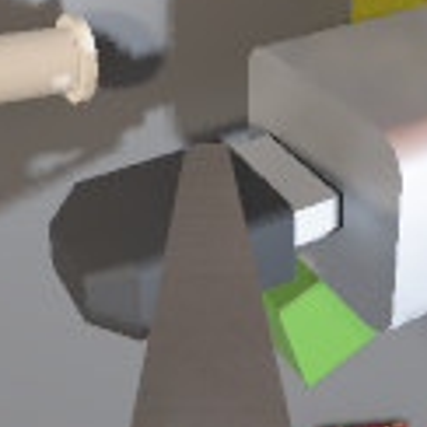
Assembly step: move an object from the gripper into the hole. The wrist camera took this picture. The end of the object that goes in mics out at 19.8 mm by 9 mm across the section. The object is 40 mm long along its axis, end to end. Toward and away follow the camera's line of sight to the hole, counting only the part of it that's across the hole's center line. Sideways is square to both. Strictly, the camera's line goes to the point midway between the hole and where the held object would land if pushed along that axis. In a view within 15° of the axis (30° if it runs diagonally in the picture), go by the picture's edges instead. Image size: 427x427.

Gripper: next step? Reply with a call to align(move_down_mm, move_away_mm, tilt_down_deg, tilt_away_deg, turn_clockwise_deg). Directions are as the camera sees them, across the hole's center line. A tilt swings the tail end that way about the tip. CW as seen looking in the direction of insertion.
align(0.0, 0.0, 0, 0, 0)
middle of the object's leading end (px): (302,187)
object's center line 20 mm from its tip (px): (192,226)
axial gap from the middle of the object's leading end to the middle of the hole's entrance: 0.2 mm
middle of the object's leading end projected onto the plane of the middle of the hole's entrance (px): (303,186)
